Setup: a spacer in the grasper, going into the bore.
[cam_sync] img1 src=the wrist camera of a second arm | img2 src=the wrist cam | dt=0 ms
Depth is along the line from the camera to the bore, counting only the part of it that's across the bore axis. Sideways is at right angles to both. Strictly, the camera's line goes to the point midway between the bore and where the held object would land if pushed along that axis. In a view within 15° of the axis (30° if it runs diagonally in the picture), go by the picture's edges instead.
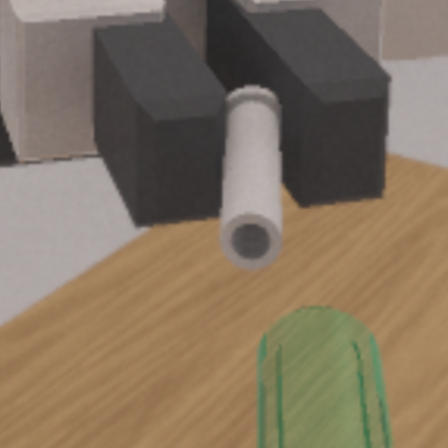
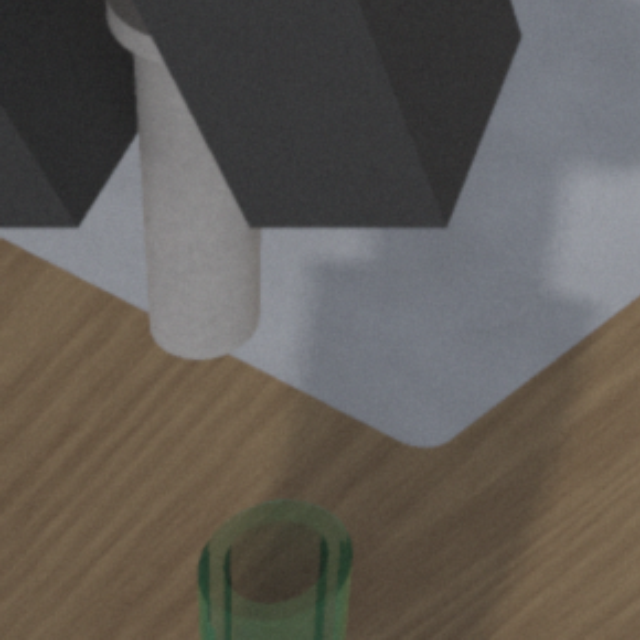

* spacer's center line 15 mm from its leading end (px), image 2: (202, 187)
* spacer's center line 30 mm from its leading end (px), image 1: (252, 130)
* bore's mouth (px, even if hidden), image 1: (318, 359)
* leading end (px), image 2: (205, 319)
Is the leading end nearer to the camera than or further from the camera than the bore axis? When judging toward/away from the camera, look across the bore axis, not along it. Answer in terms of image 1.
further
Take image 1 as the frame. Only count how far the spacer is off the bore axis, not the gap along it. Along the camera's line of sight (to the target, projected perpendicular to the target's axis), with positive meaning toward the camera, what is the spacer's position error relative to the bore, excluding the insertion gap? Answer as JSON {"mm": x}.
{"mm": -2.8}
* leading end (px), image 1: (251, 241)
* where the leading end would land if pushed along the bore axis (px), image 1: (249, 384)
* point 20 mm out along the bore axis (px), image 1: (311, 251)
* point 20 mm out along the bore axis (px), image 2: (280, 426)
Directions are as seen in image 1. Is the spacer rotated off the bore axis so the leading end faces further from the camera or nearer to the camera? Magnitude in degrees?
0 deg
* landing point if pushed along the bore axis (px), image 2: (210, 512)
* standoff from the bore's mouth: 27.2 mm
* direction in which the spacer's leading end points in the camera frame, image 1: [-0.10, 0.26, -0.96]
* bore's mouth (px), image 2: (276, 559)
